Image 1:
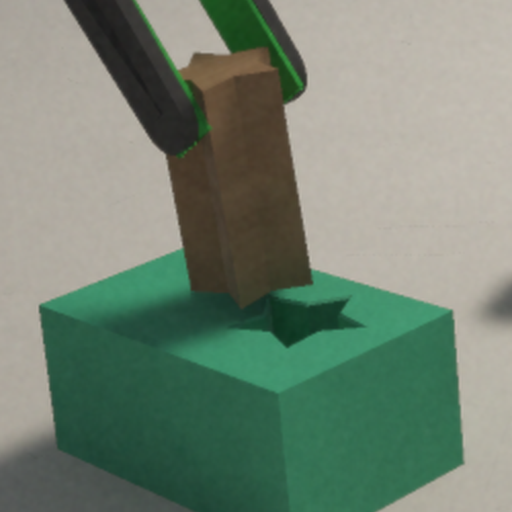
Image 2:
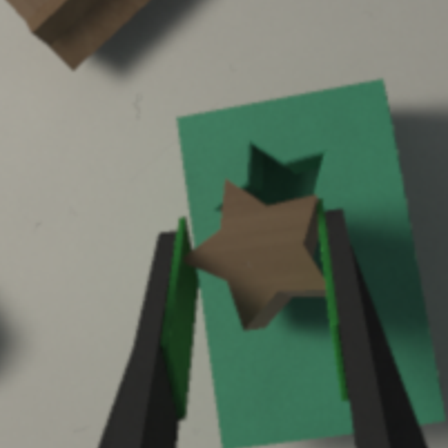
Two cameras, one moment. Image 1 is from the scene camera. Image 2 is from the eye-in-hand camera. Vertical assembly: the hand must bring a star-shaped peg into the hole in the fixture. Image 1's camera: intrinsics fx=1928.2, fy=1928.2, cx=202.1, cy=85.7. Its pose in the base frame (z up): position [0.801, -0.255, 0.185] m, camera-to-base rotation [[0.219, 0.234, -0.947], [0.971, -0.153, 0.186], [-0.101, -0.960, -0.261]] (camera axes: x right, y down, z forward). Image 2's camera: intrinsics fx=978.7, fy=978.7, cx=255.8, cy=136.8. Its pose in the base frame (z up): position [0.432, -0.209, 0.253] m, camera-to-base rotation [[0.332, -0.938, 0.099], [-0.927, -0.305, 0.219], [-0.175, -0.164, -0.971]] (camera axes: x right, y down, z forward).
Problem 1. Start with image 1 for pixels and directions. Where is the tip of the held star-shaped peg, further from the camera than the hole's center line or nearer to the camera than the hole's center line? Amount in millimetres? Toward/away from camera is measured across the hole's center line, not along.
12.7 mm further
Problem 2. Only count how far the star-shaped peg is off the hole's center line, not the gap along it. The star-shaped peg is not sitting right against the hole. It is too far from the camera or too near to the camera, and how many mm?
Too far from the camera, by 12.7 mm.
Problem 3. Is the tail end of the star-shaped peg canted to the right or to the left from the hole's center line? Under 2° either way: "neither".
Left
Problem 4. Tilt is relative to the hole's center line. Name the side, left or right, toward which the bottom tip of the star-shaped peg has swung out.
right
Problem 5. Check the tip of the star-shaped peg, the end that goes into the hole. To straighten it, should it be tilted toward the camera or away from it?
Toward the camera
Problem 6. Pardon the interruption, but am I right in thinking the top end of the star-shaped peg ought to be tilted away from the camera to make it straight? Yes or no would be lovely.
Yes
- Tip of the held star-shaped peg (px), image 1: [256, 279]
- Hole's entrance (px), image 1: [299, 318]
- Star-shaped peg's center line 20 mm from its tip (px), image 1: [240, 191]
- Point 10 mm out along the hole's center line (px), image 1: [295, 272]
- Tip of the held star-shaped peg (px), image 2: [277, 264]
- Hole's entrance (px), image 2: [279, 198]
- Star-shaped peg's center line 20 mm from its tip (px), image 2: [270, 259]
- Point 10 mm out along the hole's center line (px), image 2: [272, 193]
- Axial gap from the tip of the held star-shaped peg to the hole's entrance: 4.6 mm
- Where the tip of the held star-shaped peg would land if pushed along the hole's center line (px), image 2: [280, 265]
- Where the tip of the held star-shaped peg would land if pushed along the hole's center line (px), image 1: [258, 299]
